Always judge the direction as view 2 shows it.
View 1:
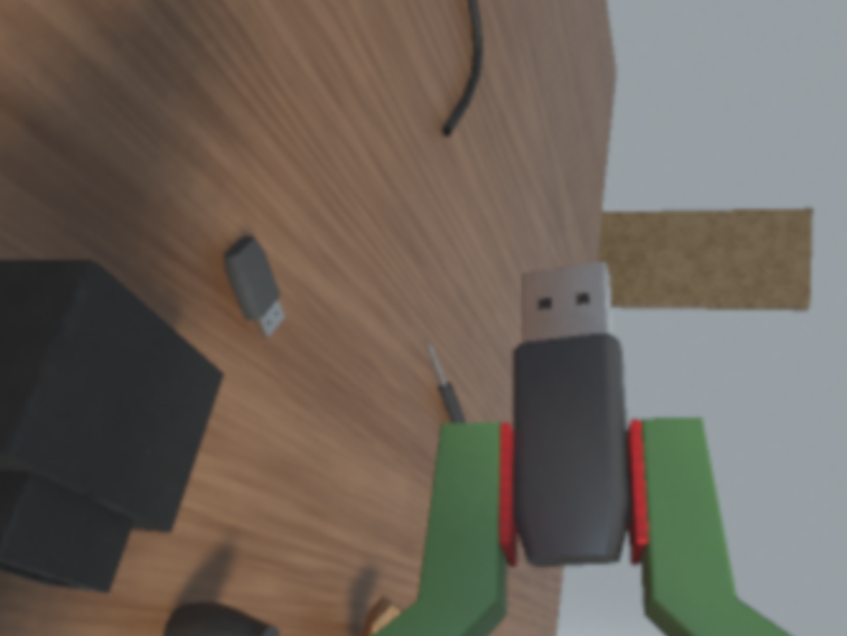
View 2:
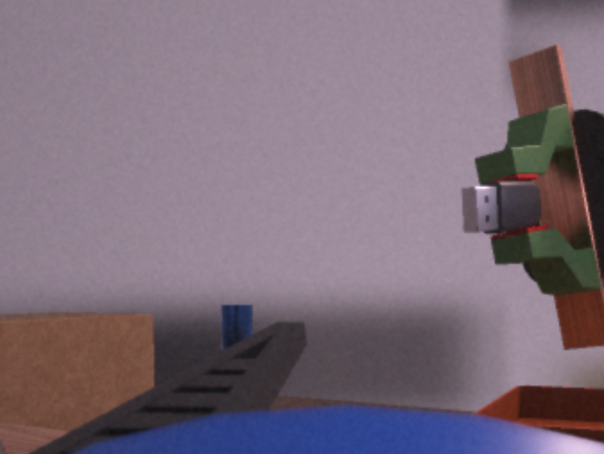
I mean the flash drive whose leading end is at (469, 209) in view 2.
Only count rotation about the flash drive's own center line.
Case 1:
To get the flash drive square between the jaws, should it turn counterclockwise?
Yes

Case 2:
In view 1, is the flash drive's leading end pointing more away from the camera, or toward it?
Away
